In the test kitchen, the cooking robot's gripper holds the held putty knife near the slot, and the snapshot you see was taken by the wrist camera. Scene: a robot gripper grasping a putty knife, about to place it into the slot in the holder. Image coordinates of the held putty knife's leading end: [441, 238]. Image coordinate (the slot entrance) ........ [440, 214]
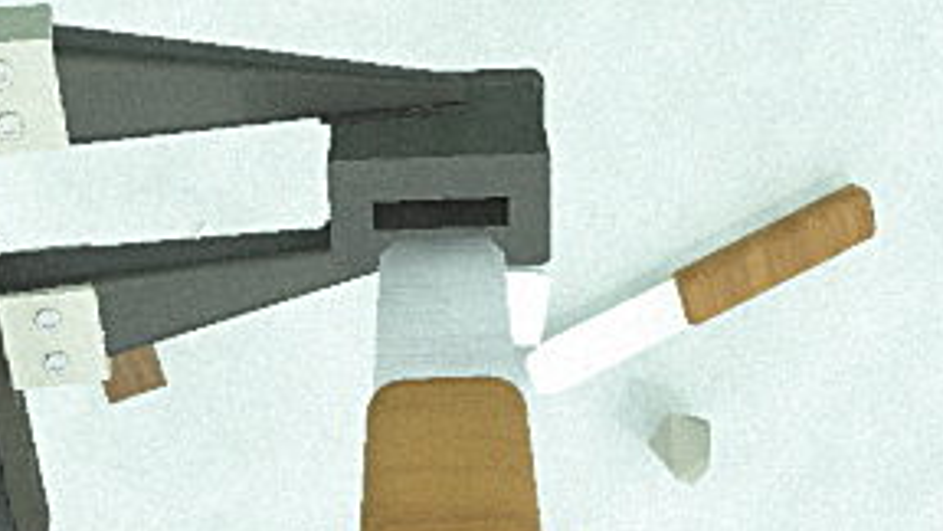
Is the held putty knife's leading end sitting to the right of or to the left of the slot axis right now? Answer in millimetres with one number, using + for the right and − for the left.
0.0
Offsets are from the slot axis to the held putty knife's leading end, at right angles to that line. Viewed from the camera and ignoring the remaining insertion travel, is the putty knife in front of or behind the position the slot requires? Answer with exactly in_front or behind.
in_front
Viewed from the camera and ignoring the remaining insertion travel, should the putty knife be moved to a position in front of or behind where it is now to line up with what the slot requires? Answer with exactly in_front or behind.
behind
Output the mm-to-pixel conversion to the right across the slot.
6.1
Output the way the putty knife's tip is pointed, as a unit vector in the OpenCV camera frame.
[-0.01, -0.61, 0.79]
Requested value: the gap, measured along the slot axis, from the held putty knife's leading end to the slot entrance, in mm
12.8
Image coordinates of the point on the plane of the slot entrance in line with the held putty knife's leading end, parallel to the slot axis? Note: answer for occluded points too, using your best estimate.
[440, 208]
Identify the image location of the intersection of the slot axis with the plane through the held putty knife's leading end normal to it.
[441, 244]
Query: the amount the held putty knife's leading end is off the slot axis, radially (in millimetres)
1.0
